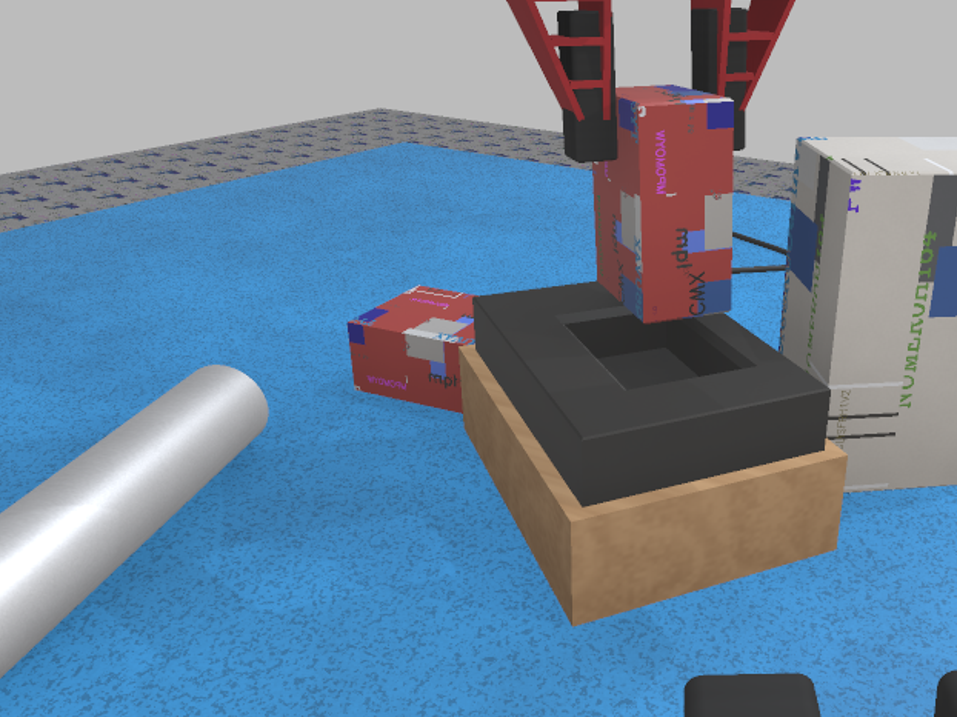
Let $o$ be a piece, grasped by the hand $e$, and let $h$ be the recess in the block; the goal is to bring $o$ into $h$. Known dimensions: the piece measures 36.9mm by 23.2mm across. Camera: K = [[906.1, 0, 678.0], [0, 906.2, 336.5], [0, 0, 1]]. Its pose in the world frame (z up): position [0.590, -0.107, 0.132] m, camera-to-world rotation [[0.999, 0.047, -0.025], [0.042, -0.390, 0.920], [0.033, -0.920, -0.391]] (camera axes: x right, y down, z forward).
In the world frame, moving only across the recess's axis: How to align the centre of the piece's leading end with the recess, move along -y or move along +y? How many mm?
-y, 14.8 mm

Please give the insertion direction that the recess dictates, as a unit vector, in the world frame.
[0.00, 0.00, -1.00]

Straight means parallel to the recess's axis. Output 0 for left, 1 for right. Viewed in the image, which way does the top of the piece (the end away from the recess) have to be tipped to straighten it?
1

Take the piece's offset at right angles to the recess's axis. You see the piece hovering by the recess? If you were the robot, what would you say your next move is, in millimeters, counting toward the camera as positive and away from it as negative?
+14.7 mm

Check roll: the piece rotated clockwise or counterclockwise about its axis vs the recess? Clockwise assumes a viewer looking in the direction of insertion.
clockwise

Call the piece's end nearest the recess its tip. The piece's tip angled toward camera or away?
toward

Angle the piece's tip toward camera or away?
away

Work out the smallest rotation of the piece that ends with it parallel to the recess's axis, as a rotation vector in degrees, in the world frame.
[2, 3, 0]
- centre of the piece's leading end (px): (660, 296)
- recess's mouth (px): (650, 339)
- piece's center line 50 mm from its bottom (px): (657, 100)
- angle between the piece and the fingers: 0°
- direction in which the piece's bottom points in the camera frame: [0.01, 0.93, 0.36]
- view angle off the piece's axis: 72°
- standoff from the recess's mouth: 5.8 mm
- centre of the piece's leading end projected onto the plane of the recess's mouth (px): (660, 317)
